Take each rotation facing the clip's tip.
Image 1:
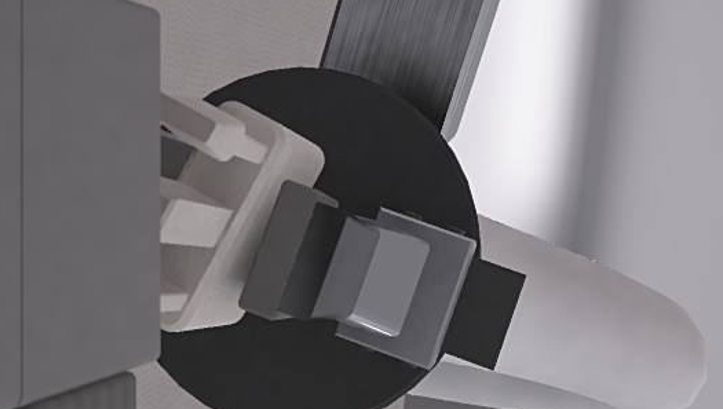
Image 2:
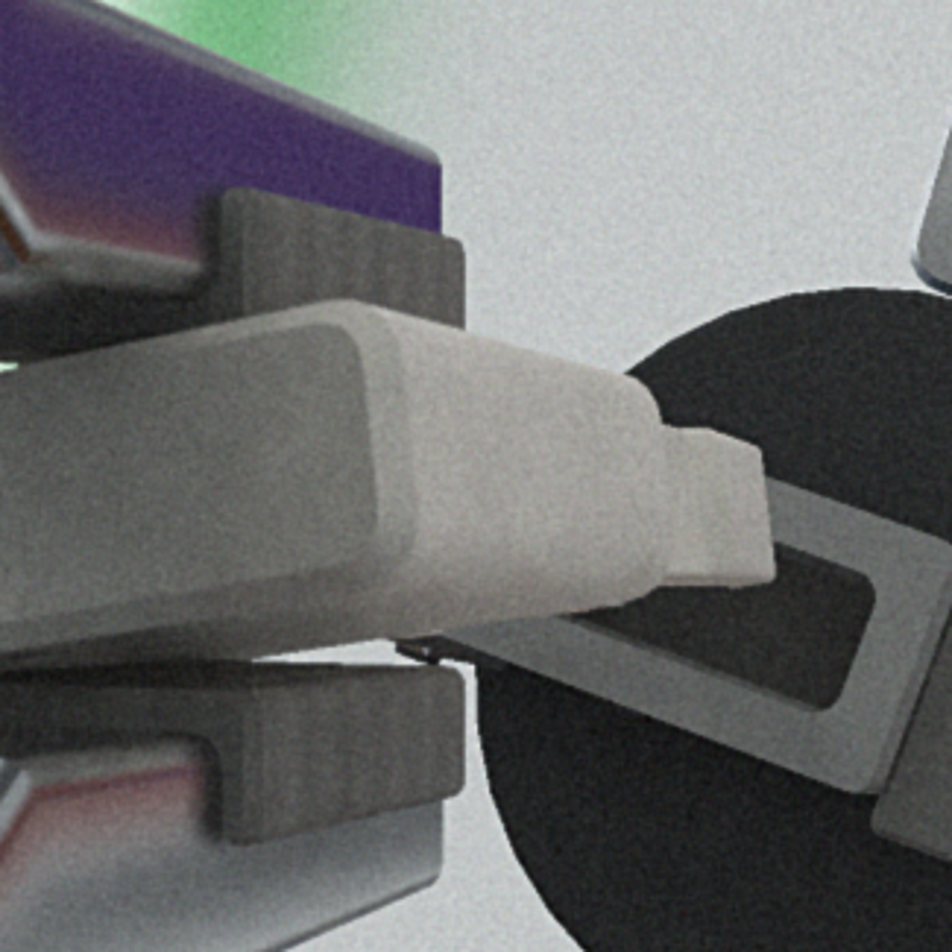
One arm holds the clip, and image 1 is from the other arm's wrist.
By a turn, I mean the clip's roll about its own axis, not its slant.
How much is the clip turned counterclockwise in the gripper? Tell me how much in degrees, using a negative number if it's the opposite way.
-9
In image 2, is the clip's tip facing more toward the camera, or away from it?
away
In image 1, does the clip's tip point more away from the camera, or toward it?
toward
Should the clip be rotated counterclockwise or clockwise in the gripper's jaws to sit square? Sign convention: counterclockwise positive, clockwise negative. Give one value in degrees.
9
